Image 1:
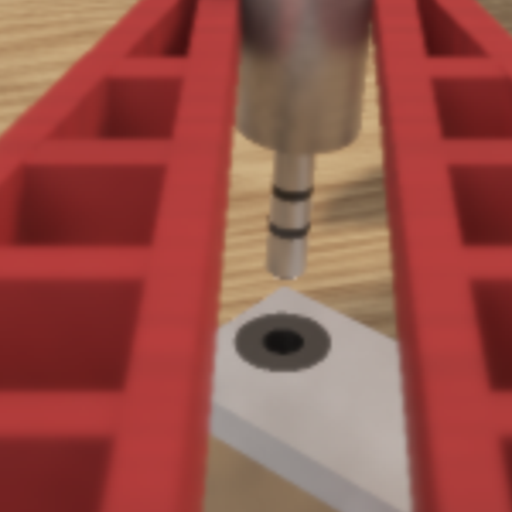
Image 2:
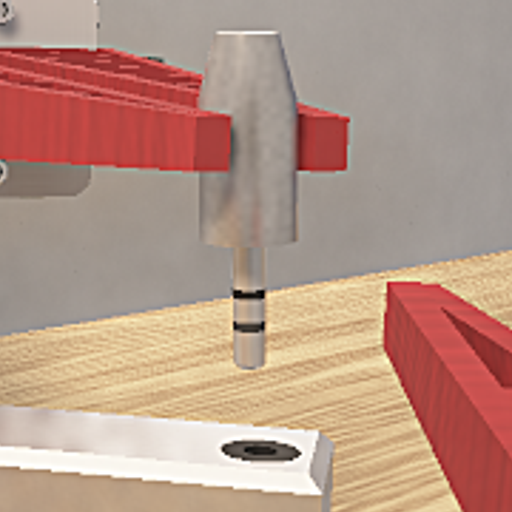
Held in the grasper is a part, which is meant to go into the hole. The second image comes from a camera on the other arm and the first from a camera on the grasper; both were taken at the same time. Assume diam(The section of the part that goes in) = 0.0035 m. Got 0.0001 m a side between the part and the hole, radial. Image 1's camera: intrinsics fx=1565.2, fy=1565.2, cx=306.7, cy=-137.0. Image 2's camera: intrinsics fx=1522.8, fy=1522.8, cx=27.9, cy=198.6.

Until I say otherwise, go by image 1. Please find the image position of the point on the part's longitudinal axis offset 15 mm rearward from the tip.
[298, 112]
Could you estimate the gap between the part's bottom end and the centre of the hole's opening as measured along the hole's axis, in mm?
8.7 mm
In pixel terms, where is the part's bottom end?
[285, 271]
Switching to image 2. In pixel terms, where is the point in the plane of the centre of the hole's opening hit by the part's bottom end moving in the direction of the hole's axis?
[247, 445]
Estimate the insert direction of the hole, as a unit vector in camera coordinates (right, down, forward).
[-0.02, 0.99, 0.12]
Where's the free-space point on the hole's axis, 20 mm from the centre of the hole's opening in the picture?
[267, 266]
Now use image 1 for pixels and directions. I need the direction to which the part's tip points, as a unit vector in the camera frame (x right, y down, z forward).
[-0.08, 0.95, 0.31]
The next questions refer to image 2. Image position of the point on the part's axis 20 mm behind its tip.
[248, 183]
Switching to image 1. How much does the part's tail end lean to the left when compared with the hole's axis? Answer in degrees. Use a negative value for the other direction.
-3
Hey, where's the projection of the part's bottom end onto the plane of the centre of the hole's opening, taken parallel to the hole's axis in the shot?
[283, 359]
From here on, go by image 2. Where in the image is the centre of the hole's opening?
[260, 451]
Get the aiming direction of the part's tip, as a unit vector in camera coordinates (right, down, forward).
[0.03, 0.99, 0.15]
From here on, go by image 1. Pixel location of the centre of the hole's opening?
[282, 342]
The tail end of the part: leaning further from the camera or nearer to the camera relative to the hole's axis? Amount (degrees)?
0°
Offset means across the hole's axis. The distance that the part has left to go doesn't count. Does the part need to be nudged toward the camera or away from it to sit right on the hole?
Away from it
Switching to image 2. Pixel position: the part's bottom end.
[249, 366]
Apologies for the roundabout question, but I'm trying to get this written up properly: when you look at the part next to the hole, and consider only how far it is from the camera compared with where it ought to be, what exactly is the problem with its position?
It's too far from the camera
